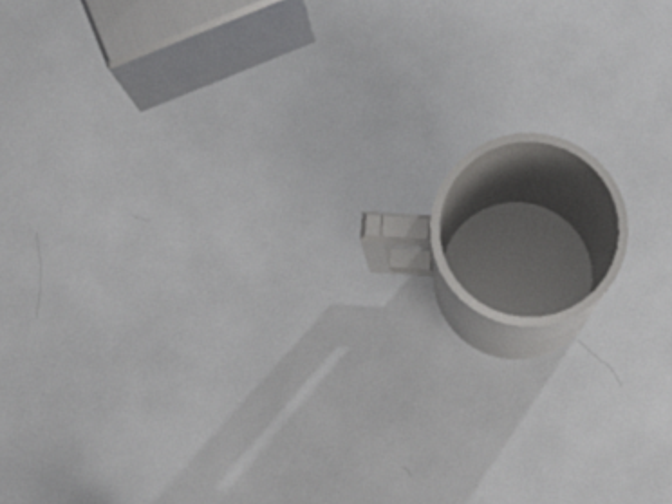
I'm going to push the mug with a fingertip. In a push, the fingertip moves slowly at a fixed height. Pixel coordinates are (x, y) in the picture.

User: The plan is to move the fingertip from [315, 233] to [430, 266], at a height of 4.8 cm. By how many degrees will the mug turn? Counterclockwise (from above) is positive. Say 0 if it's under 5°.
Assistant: 19
